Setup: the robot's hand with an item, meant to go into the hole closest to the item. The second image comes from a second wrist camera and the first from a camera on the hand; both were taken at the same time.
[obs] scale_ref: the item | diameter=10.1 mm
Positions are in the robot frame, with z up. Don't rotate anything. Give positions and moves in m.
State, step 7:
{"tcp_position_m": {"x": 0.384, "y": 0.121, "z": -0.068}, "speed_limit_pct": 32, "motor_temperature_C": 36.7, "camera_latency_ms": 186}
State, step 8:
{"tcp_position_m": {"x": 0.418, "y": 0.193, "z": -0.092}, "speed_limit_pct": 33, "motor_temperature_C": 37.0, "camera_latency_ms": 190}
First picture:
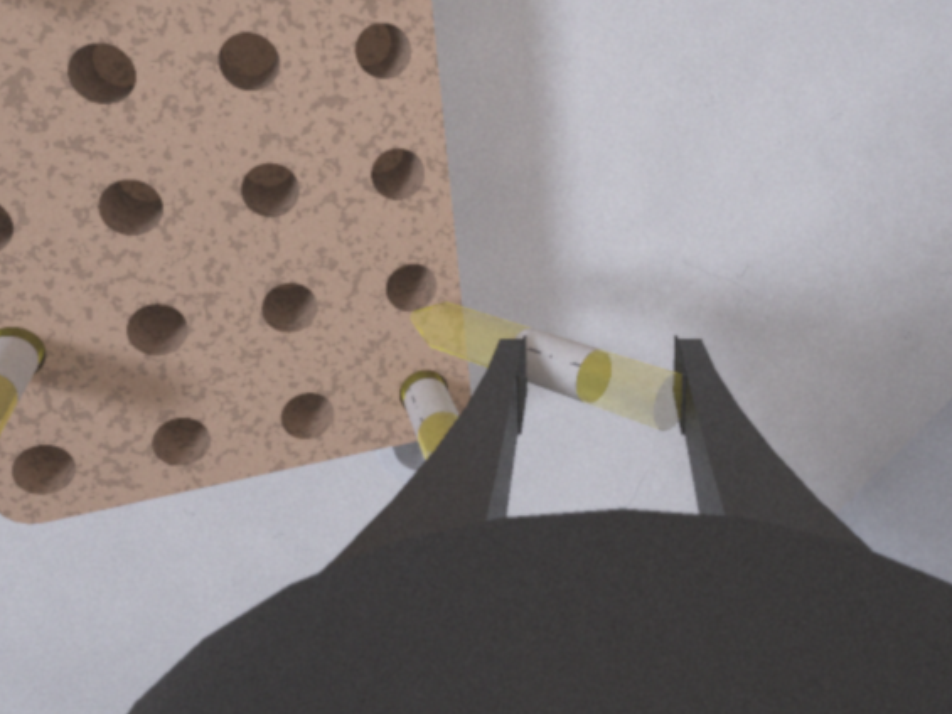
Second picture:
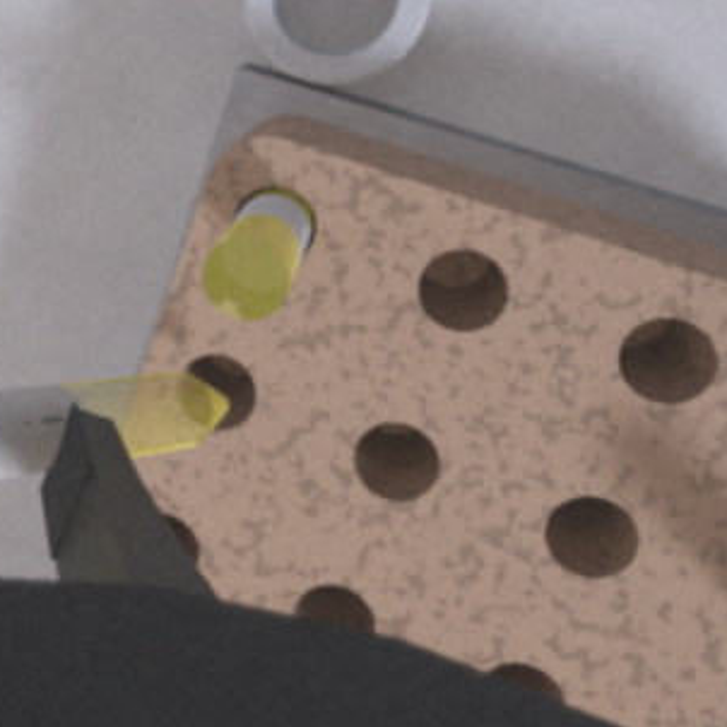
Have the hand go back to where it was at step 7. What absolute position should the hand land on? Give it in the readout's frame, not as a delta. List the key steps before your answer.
Now at {"x": 0.418, "y": 0.193, "z": -0.092}
Move by {"x": -0.034, "y": -0.072, "z": 0.024}
x: 0.418 - 0.034 = 0.384
y: 0.193 - 0.072 = 0.121
z: -0.092 + 0.024 = -0.068
Answer: {"x": 0.384, "y": 0.121, "z": -0.068}
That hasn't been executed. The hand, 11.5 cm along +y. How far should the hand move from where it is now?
{"x": 0.000, "y": 0.115, "z": 0.000}
